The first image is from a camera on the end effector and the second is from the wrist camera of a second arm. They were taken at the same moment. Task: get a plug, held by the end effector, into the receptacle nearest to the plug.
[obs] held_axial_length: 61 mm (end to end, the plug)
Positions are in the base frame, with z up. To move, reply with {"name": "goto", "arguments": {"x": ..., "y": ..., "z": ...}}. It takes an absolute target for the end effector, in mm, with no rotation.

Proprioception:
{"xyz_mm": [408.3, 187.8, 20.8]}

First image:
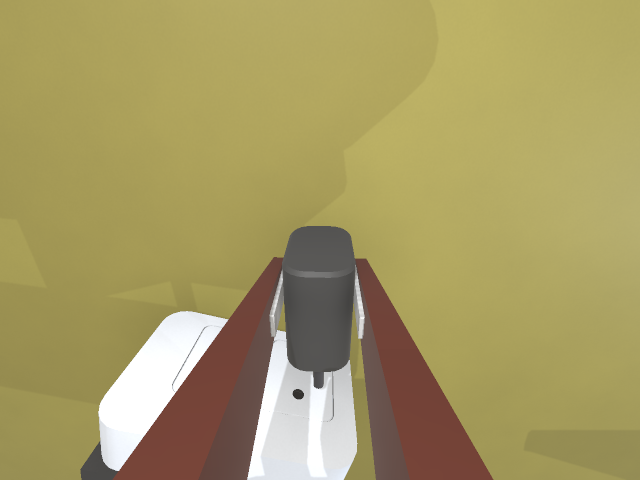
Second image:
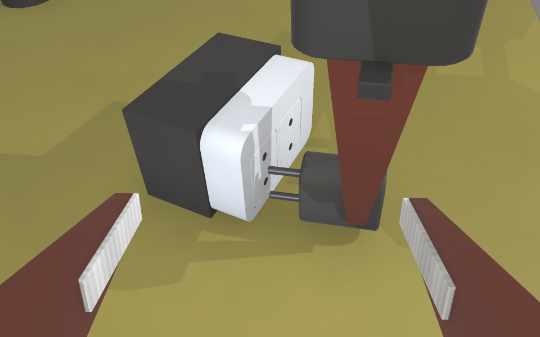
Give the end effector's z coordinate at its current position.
20.8 mm
